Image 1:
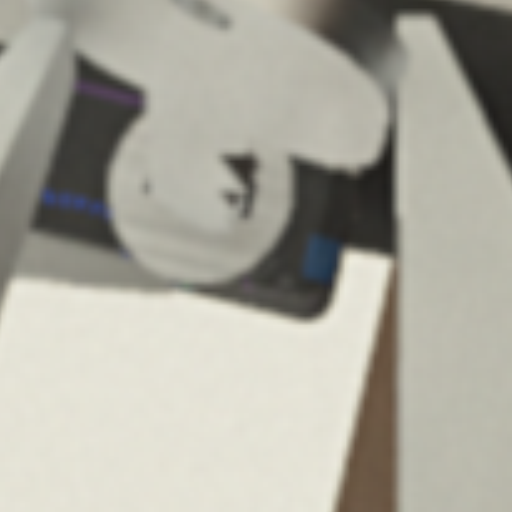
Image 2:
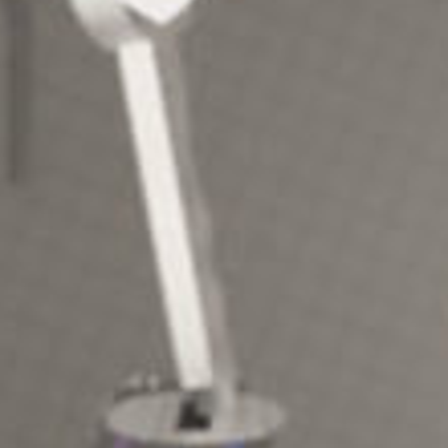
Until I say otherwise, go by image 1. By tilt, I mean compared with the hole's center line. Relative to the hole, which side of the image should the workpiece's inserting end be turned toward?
Right
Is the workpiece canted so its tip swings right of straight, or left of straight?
Left
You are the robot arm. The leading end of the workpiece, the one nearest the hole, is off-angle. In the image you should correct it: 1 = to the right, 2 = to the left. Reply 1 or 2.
1
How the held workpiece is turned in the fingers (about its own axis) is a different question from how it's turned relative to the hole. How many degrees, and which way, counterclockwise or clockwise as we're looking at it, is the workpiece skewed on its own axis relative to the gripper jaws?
23 degrees clockwise
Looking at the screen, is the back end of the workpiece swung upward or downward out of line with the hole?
upward
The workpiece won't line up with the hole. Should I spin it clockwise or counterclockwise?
Spin it 10° counterclockwise.
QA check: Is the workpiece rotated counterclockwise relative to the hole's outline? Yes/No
No
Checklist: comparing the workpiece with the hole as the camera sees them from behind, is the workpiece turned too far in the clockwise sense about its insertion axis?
Yes
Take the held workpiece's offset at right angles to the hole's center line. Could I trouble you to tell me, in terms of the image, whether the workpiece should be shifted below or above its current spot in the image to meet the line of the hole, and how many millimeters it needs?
Above, 1.7 mm
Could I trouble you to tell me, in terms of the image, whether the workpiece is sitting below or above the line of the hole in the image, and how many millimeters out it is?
Below, 1.7 mm
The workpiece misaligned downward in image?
Yes
